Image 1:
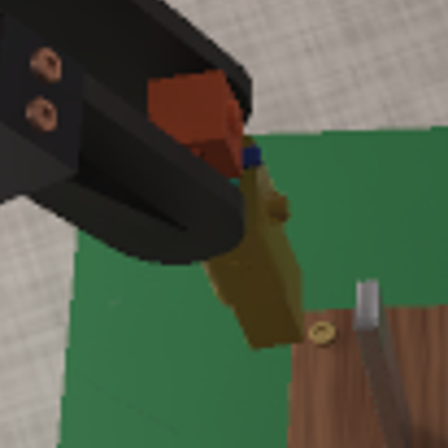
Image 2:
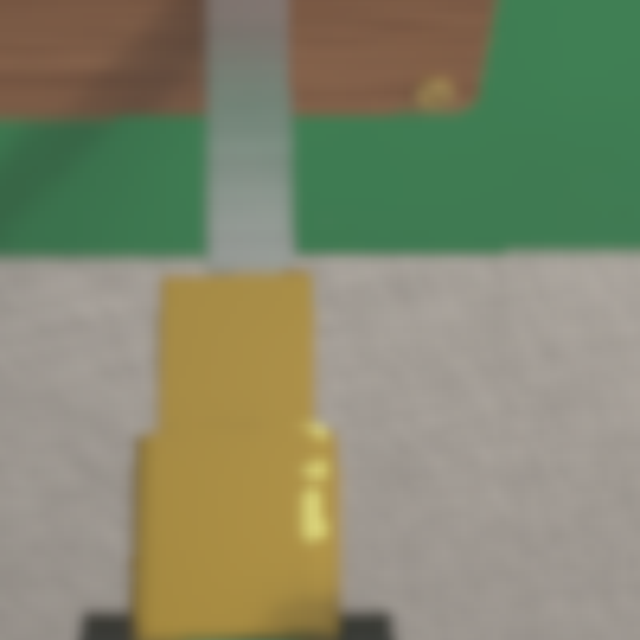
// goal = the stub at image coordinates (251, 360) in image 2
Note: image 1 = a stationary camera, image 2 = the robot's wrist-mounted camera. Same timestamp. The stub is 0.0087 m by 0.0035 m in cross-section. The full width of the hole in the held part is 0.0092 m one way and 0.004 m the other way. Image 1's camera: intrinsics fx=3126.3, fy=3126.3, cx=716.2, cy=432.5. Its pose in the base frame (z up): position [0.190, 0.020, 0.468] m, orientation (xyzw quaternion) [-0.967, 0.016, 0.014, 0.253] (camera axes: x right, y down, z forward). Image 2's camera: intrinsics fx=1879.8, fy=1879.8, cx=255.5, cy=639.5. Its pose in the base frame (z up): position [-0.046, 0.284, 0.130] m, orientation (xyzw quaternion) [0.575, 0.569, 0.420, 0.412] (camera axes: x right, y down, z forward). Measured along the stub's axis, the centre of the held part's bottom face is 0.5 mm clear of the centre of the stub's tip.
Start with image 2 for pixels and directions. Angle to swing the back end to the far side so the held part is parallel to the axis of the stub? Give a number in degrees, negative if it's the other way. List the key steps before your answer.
If it were straight, the held part would be seen about 62° from end-on
It's seen about 58° from end-on
Its back end leans 62 - 58 = 4° to the near side, so its leading end points to the far side
Final answer: 4
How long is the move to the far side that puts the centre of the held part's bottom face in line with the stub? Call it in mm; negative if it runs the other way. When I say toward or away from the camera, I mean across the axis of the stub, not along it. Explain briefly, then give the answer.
Image 2: leading end at (238,297), stub at (251,360)
Image 1: leading end at (276,309), stub at (365,301)
Let g be the gap along the axis, d the offset away from image 2's camera, and s the offset to the right in image 2
s ≈ -1.2 mm
In image 2 it looks -5.9 mm out along the axis: 0.9 g + 0.45 d = -5.9
In image 1 it looks -14.1 mm across the axis (right is positive): 0.97 d + 0.24 s = -14.1
Solving: g = 0.6 mm, d = -14.2 mm
Final answer: 14.2
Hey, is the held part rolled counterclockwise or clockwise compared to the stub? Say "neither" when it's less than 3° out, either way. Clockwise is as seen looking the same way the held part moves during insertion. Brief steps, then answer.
Across its leading end, its midline runs from (164,300) to (314,293)
Matched to the stub, that would run from (163,297) to (314,297)
So it's rolled about 5° counterclockwise
Final answer: counterclockwise
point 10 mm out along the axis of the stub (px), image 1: (357,268)
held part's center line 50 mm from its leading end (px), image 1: (198,135)
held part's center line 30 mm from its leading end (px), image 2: (237,592)
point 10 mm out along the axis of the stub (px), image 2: (253,452)
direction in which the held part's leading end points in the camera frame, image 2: [0.00, -0.93, 0.37]
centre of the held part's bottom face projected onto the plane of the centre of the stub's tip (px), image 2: (238,292)
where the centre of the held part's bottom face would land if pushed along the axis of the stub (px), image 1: (276,311)
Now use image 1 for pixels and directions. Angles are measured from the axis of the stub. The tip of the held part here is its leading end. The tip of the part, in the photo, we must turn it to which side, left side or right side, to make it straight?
left
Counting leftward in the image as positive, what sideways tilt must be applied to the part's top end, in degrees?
-4°
